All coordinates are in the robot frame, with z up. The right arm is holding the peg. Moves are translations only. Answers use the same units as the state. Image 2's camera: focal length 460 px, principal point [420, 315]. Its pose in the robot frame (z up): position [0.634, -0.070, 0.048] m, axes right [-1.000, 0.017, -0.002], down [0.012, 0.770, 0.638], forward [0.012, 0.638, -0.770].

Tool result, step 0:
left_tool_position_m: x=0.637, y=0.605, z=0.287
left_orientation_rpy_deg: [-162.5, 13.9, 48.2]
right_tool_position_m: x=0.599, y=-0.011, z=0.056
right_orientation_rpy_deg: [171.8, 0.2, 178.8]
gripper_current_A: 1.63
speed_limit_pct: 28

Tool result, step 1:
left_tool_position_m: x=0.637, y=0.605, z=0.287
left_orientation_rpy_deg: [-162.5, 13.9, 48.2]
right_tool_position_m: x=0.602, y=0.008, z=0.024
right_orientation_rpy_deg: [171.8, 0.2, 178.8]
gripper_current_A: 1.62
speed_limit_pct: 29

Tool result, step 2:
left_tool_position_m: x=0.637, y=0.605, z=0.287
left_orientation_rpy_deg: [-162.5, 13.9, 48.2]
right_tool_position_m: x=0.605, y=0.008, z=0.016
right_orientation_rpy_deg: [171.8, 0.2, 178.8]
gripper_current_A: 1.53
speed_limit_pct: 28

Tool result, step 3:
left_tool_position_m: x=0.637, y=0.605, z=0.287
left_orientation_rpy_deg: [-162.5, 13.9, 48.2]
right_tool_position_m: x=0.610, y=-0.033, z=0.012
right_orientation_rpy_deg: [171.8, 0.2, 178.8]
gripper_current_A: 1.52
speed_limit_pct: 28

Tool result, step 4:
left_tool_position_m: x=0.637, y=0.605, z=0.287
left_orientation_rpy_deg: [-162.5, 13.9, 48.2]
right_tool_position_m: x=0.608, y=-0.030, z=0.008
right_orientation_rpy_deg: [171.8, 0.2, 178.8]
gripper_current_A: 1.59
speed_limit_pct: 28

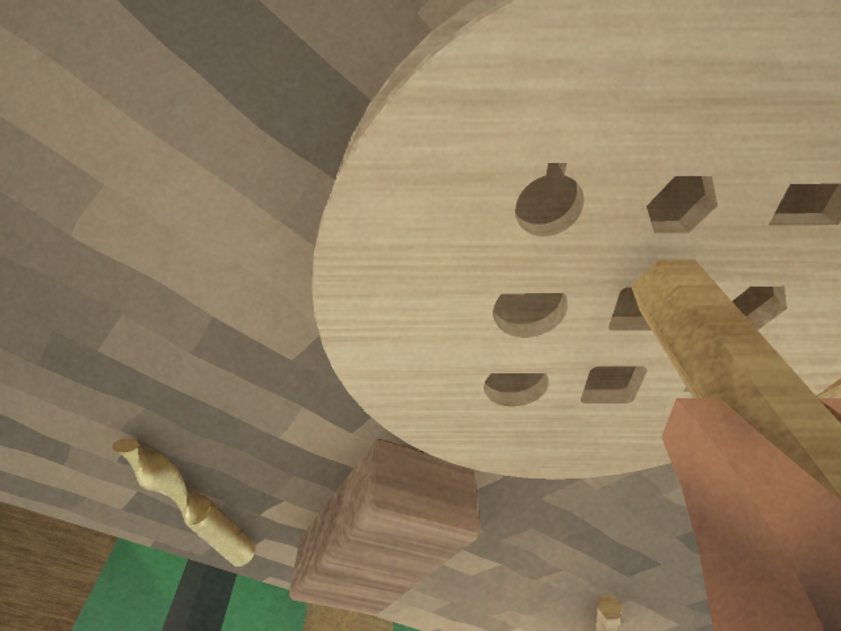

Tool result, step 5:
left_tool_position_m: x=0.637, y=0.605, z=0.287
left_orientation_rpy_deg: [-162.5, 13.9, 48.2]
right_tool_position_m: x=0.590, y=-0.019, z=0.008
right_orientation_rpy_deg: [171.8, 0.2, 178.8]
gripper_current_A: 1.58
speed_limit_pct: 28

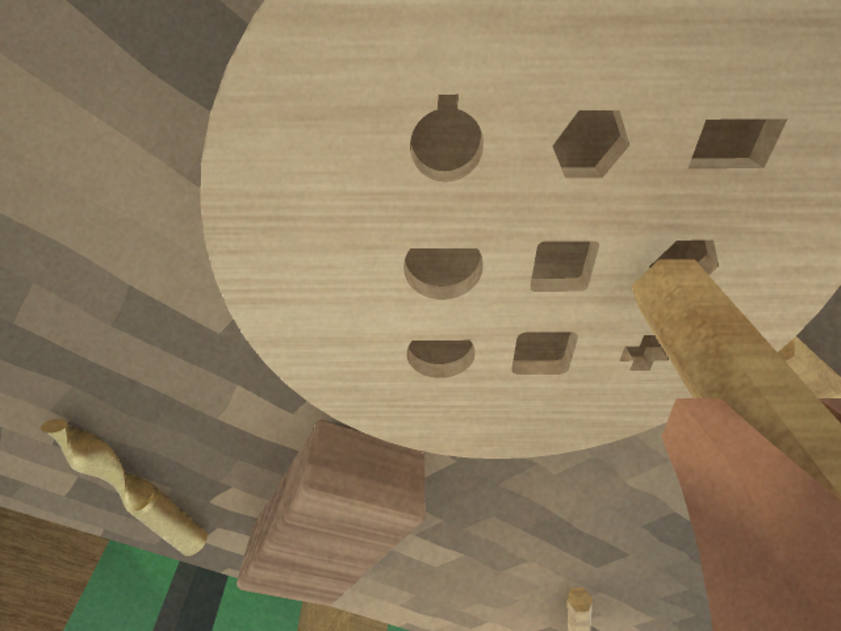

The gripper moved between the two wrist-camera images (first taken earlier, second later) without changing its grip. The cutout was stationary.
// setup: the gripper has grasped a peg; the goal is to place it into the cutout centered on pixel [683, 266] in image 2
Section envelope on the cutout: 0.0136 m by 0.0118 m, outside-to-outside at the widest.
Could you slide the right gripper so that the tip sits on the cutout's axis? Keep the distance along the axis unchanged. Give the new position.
x=0.584, y=-0.019, z=0.008
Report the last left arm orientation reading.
[-162.5, 13.9, 48.2]
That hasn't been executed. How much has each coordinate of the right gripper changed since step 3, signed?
x=-0.020, y=0.014, z=-0.004
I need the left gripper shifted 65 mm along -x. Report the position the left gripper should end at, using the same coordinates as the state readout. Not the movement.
x=0.572, y=0.605, z=0.287
